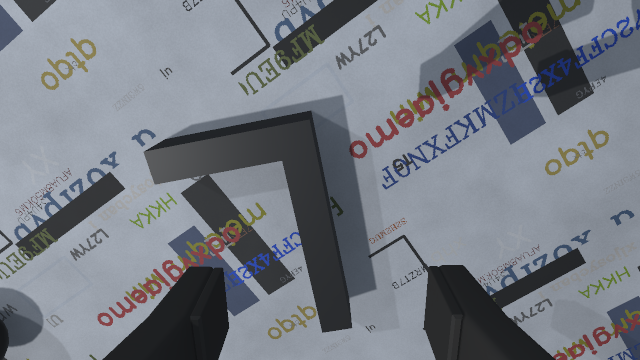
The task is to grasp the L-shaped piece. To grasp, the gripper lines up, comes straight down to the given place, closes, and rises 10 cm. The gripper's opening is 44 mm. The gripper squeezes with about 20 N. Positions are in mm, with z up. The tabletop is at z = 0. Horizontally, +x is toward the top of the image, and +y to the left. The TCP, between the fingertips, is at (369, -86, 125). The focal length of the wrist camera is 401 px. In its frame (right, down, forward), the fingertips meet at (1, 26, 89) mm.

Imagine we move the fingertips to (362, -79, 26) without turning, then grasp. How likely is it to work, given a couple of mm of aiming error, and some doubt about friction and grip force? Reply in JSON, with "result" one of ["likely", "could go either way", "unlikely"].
{"result": "could go either way"}
